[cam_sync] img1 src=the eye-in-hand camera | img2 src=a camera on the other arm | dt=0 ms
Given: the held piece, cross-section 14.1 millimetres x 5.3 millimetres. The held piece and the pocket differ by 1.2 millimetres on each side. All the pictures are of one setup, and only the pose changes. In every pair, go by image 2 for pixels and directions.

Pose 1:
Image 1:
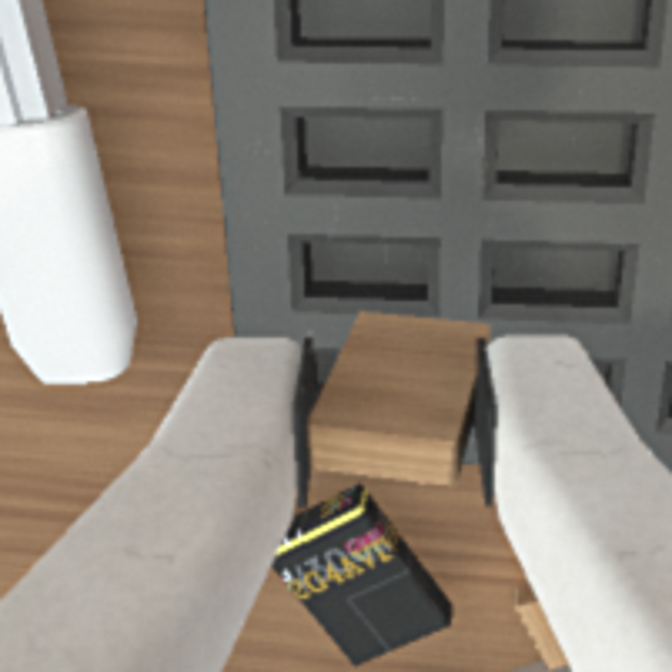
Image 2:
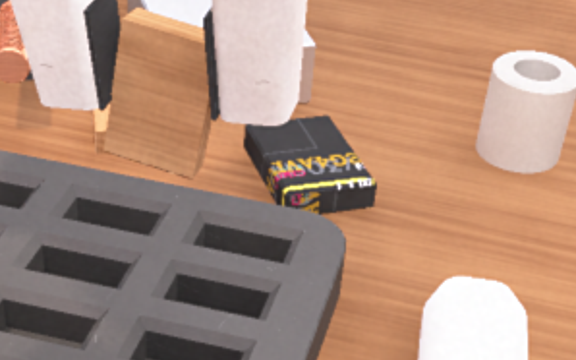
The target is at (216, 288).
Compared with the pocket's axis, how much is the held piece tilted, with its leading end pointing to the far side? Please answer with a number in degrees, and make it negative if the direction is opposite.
-6
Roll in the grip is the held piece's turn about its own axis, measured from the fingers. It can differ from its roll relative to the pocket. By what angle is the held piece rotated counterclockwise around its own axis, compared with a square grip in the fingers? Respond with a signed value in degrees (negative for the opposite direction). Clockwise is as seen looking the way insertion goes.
2

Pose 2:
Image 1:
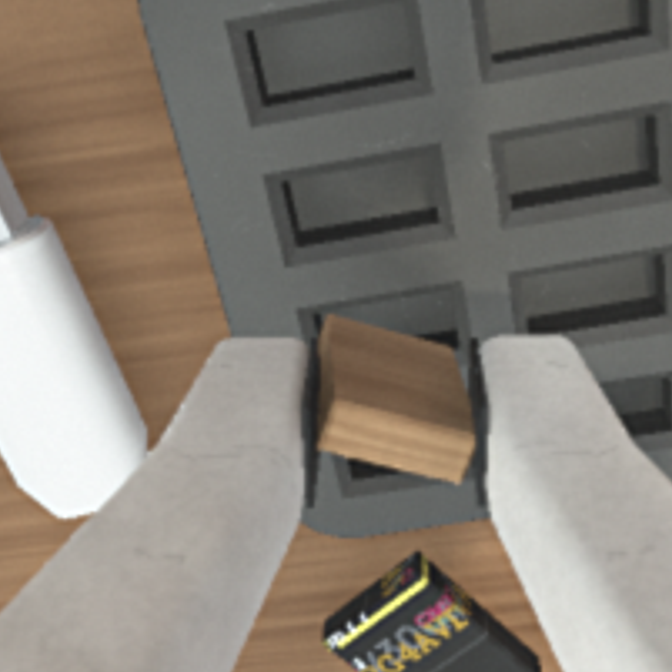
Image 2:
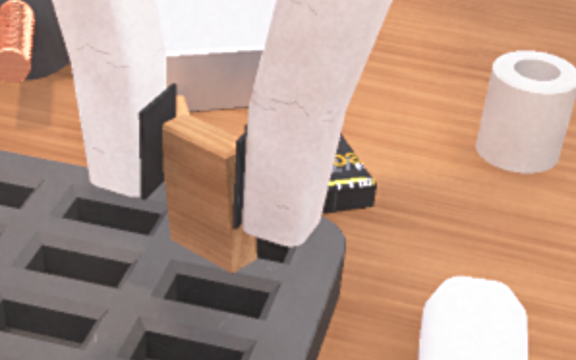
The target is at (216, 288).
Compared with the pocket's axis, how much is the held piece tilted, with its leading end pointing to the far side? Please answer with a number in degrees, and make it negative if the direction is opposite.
-1
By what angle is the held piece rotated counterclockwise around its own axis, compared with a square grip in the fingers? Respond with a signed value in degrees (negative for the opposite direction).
-19

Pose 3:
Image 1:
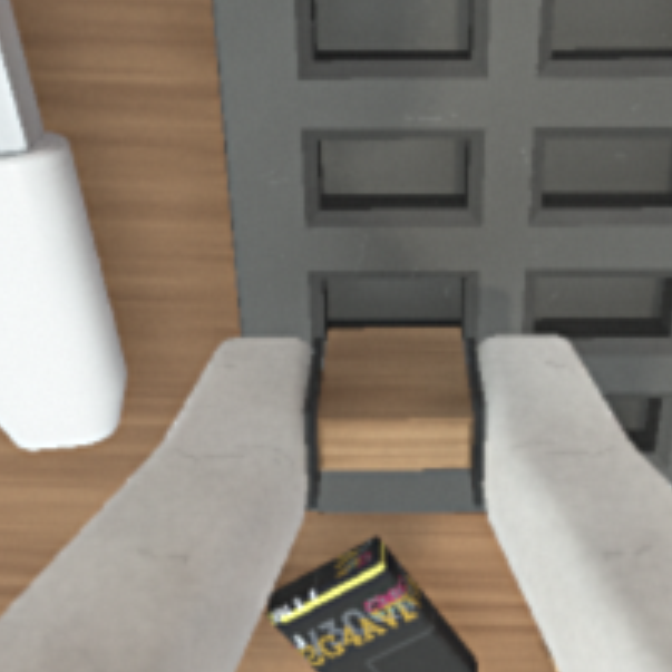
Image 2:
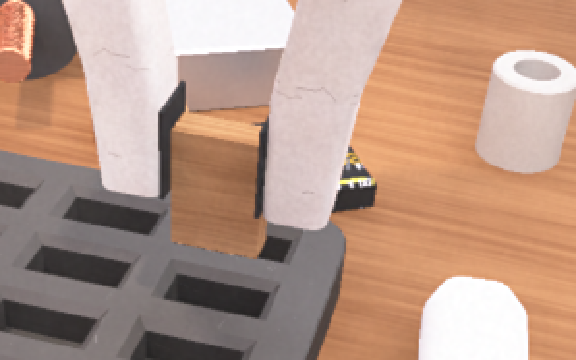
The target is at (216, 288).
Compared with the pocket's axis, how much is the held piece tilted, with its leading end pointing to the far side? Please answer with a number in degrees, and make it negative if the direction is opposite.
0
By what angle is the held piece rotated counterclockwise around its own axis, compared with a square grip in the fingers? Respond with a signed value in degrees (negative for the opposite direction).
0

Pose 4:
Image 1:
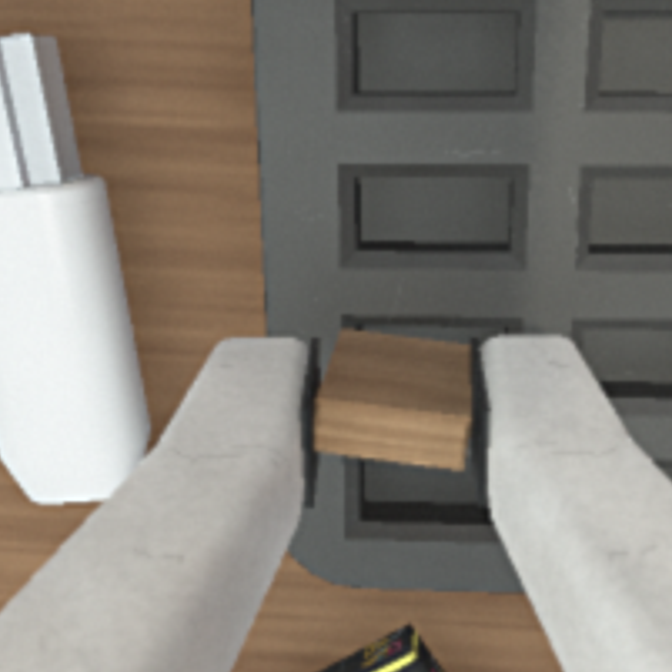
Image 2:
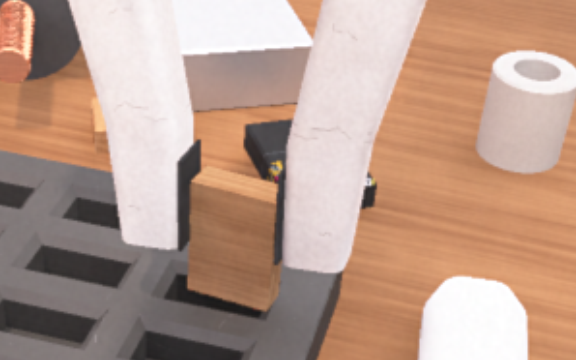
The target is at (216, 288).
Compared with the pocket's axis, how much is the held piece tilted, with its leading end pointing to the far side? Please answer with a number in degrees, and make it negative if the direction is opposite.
-3
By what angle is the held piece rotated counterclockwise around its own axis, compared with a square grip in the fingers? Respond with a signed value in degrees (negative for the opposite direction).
-7

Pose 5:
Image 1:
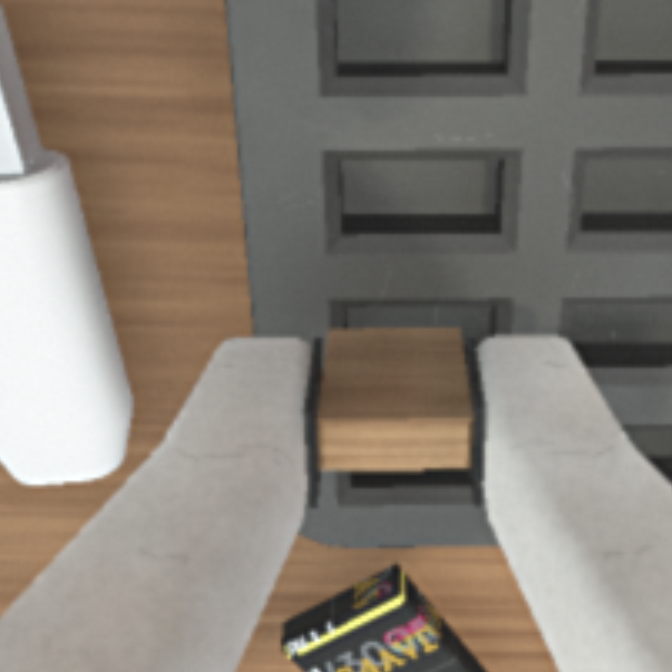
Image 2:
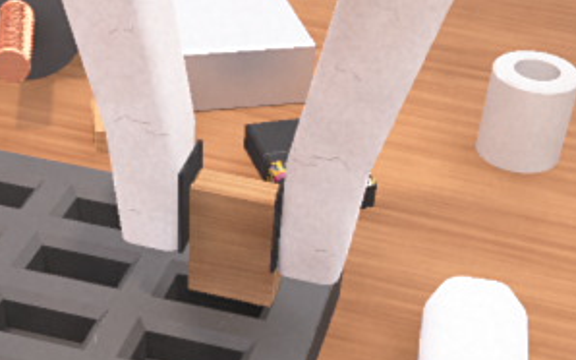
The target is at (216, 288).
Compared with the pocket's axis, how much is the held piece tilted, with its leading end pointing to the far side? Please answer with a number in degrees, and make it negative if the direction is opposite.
2
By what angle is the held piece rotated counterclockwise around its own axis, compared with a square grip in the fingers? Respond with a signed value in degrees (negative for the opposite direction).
0

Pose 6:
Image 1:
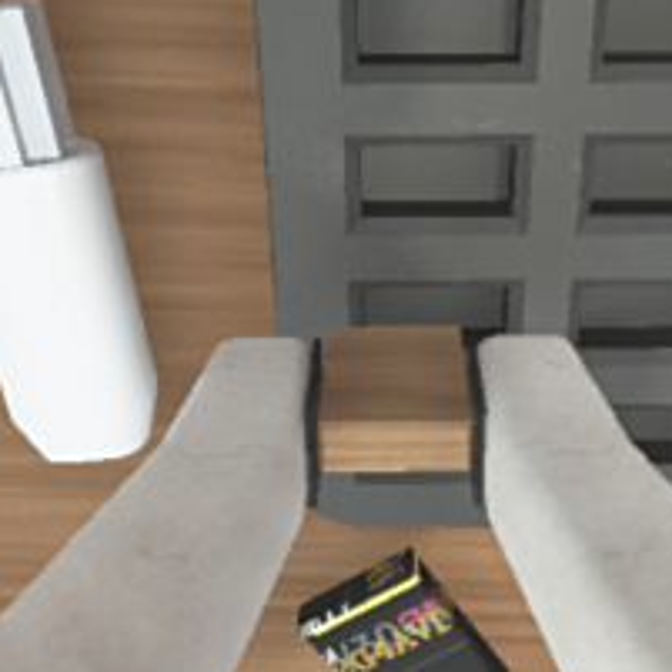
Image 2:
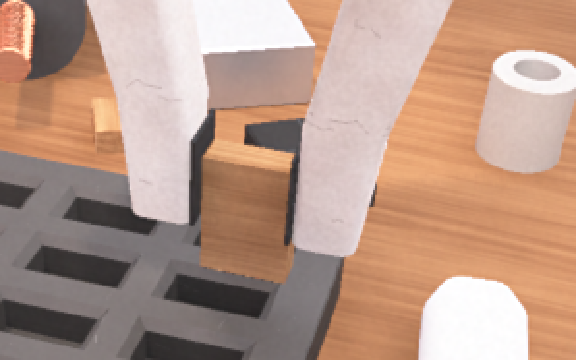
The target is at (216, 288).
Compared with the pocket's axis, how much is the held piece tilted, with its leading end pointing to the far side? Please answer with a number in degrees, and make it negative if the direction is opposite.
-1
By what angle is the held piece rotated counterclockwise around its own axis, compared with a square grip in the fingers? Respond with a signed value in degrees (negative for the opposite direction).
0
